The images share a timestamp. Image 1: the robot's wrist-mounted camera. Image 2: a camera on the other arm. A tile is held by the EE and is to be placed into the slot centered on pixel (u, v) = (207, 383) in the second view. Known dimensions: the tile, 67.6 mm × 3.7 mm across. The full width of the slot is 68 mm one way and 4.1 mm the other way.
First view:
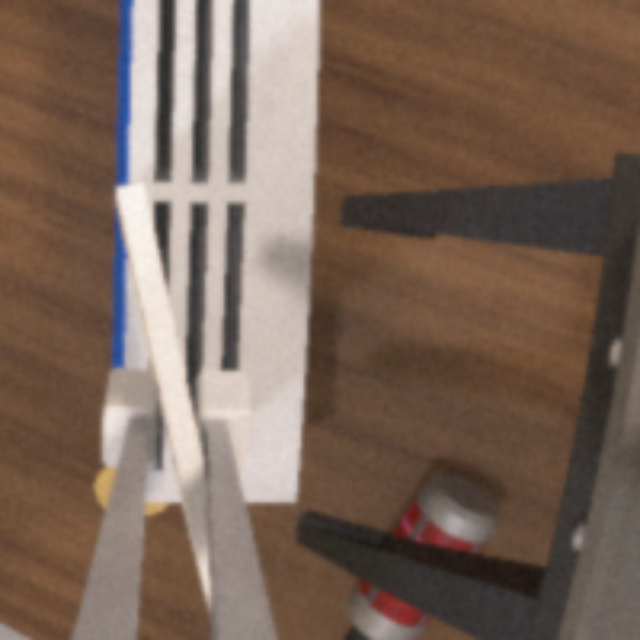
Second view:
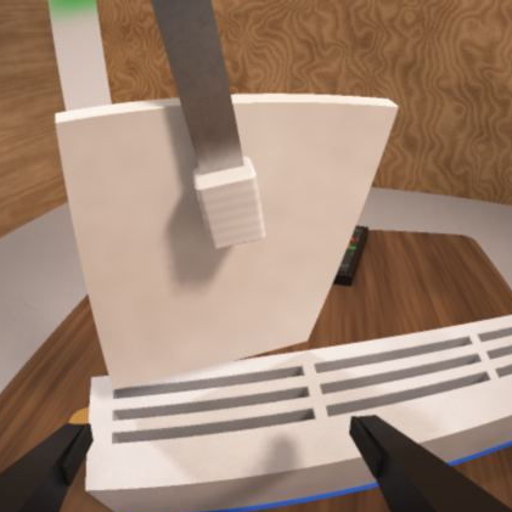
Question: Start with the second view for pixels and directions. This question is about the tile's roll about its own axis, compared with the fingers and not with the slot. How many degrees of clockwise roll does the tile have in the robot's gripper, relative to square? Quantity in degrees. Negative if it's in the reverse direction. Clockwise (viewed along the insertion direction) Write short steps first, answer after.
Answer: Across its leading end, its midline runs from (111, 385) to (304, 336)
Square in the fingers, that would run from (110, 363) to (312, 355)
So it's rolled about 14° counterclockwise
=> -14
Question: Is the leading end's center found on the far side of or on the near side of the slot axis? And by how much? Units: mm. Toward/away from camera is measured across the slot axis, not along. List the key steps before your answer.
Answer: The second view: leading end at (214, 360), slot at (207, 383)
The first view: leading end at (154, 343), slot at (158, 342)
Let g be the gap along the axis, d the offset away from the second view's camera, and s the offset to the right in the second view
s ≈ 3.4 mm
In the second view it looks 6.8 mm out along the axis: 0.5 g + 0.86 d - 0.02 s = 6.8
In the first view it looks -0.8 mm across the axis (right is positive): -1.0 d + 0.01 s = -0.8
Solving: g = 12.3 mm, d = 0.8 mm
=> 0.8 mm to the far side
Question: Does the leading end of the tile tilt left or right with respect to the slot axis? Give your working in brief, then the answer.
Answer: Leading end at (214, 360)
50 mm back along its center line: (231, 245)
If it were straight, that would be at (197, 242)
The difference has a component of 32.5 px right
At about 4.32 px/mm, that's 32.5 / 4.32 = 7.5 mm
Its tail end leans asin(7.5 / 50) = 9° that way, so its leading end points left
=> Left
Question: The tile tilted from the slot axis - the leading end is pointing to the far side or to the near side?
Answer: Far side
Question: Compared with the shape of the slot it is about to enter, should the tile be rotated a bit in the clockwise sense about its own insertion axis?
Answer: Yes
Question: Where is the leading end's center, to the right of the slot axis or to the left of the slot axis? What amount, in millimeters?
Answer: 3.4 mm right
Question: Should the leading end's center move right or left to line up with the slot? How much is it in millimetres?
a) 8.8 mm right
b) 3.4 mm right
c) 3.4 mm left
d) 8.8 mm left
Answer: c
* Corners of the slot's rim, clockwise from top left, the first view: (153, 201), (171, 202), (163, 471), (146, 471)
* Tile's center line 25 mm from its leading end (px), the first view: (160, 359)
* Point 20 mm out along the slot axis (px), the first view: (159, 367)
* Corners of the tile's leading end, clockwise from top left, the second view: (110, 380), (302, 332), (307, 341), (113, 390)
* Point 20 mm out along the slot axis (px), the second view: (201, 351)
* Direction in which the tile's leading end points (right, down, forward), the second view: [-0.07, 0.63, 0.78]
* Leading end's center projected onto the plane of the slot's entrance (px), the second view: (216, 379)
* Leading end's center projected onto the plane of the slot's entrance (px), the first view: (154, 328)
